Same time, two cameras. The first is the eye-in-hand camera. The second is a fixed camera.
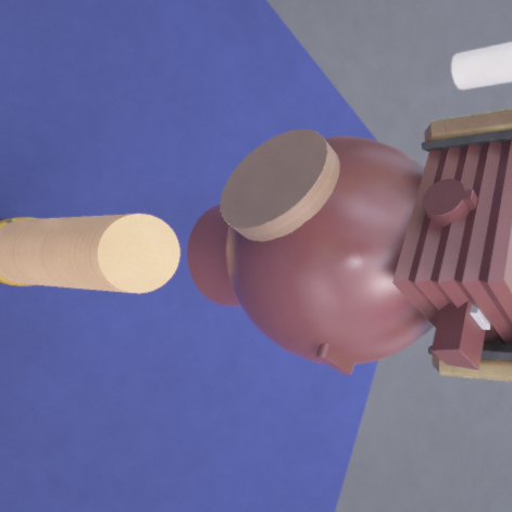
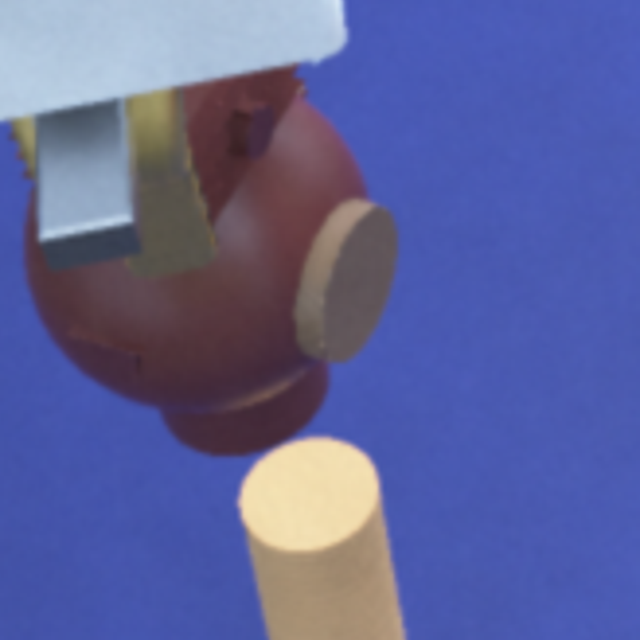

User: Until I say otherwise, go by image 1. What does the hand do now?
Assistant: Swing the held piece's tail end 2 degrees down in the image and 3 degrees towards the camera, pivoting on its leading end. Move the held piece 5.5 mm towards the camera. Then push it straight on.

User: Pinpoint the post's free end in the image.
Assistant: (141, 253)

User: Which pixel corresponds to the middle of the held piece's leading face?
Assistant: (233, 254)

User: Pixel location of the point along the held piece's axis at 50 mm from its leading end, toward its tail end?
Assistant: (440, 247)

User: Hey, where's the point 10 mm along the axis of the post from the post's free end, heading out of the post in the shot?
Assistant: (168, 253)

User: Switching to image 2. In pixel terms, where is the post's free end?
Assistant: (309, 493)

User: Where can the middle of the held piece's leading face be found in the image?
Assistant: (244, 386)

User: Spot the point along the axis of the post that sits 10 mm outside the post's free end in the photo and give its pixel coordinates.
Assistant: (300, 447)

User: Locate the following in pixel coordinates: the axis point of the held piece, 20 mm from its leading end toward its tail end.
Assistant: (215, 291)

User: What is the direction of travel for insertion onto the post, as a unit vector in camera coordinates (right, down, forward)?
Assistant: [0.01, 0.76, 0.65]

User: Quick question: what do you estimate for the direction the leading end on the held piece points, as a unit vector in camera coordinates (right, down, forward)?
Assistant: [0.05, 0.73, 0.68]

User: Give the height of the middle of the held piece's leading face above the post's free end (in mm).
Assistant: 24.3 mm

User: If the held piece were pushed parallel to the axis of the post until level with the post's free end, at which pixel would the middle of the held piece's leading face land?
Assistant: (268, 500)

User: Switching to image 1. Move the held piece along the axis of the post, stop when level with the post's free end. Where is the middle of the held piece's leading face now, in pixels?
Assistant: (165, 253)

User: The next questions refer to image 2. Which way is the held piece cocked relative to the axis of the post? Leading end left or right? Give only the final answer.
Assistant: right

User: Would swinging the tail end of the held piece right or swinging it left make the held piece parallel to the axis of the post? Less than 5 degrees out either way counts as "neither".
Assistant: neither
